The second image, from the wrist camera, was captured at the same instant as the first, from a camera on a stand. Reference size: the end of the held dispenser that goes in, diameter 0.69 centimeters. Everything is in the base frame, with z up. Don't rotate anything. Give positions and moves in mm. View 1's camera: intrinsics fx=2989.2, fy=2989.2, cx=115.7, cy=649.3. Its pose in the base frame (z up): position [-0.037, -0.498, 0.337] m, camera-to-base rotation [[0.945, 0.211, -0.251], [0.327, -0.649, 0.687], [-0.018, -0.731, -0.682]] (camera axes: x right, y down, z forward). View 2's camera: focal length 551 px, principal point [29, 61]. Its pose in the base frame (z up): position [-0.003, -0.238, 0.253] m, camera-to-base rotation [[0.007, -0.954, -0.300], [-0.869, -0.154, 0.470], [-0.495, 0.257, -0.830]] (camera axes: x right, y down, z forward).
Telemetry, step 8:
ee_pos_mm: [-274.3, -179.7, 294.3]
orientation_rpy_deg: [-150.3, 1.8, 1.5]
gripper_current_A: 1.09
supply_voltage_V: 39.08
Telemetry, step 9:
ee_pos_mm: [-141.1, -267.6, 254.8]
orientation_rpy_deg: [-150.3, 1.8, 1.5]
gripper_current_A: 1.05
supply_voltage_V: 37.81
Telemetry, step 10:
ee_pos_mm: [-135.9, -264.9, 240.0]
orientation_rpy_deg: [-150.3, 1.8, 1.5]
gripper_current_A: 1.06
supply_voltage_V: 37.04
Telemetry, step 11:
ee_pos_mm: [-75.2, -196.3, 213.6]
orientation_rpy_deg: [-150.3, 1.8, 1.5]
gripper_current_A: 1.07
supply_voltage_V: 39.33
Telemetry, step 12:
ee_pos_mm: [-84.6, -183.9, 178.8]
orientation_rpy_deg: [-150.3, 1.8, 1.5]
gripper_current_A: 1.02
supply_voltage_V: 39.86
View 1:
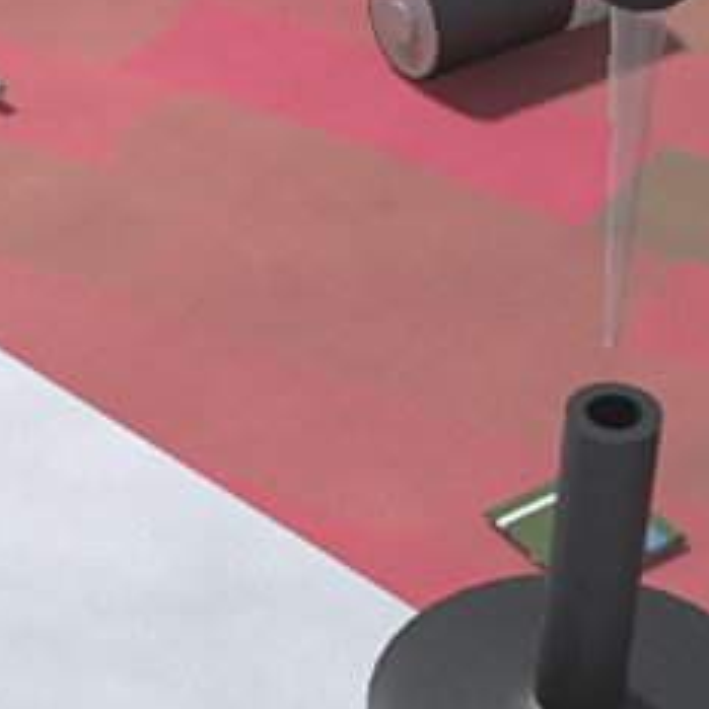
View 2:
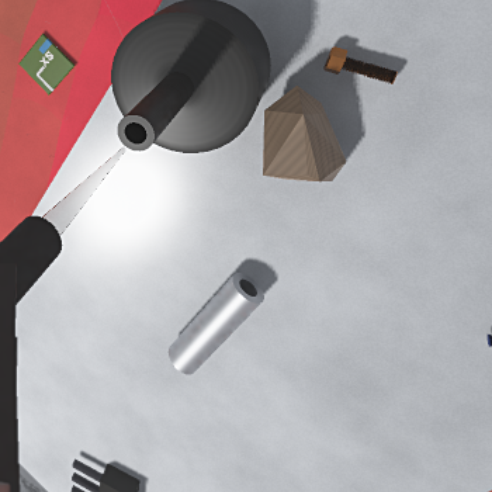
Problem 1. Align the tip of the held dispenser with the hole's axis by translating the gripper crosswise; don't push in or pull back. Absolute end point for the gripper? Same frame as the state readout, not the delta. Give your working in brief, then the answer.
Now at [-84.6, -183.9, 178.8]
Move by [1.3, 0.0, 0.0]
x: -84.6 + 1.3 = -83.3
y: -183.9 + 0.0 = -183.9
z: 178.8 + 0.0 = 178.8
=> [-83.3, -183.9, 178.8]
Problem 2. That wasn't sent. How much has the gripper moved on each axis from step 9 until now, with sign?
[56.5, 83.7, -76.0]
